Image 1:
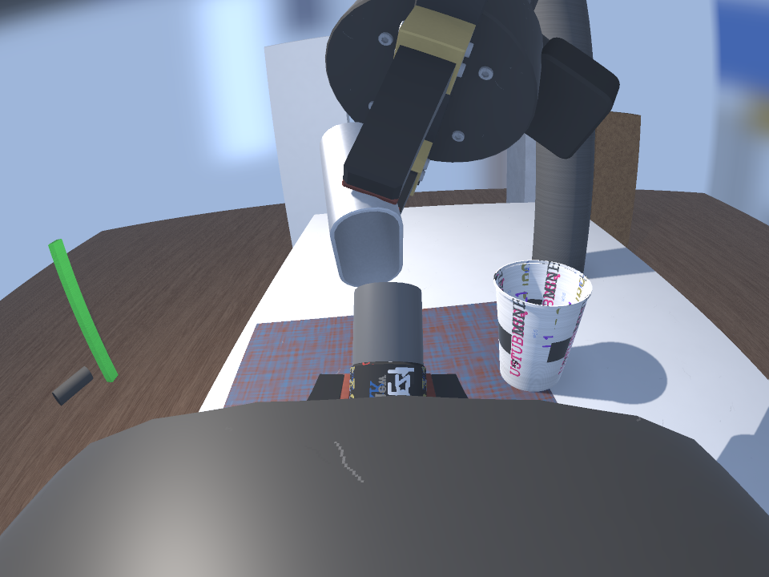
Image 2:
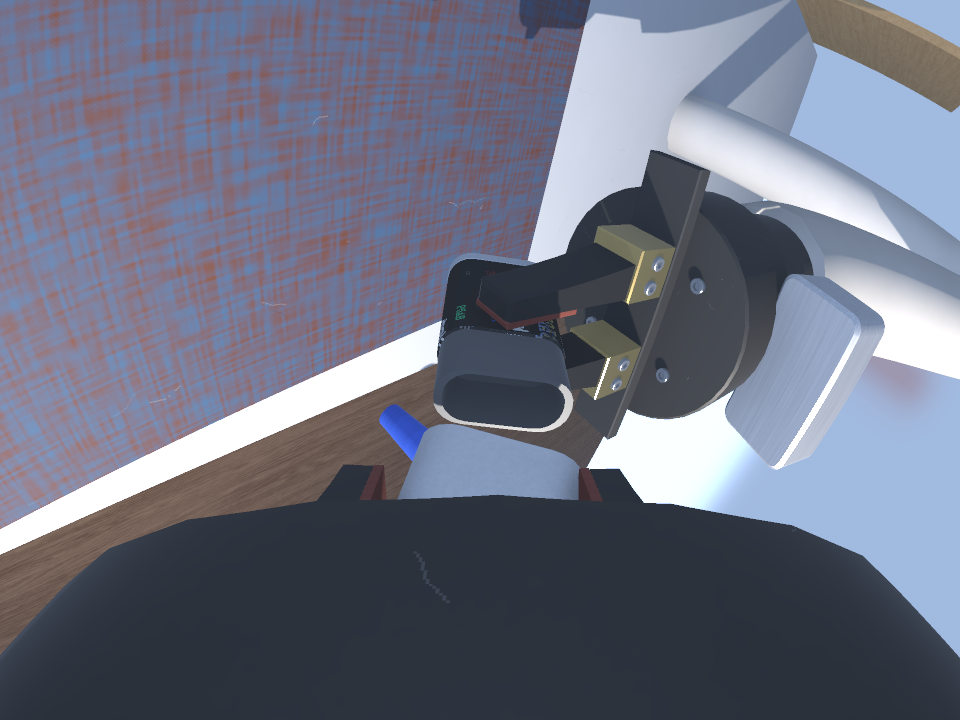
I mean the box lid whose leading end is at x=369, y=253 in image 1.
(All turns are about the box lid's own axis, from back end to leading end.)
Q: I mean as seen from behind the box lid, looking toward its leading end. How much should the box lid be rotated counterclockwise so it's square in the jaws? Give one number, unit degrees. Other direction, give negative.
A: 7

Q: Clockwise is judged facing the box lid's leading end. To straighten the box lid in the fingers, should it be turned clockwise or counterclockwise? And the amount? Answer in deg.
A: Clockwise, 7°

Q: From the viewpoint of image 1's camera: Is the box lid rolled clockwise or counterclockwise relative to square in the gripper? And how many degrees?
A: Counterclockwise, 7°

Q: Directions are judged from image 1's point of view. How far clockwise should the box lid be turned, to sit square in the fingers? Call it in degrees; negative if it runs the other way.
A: 7
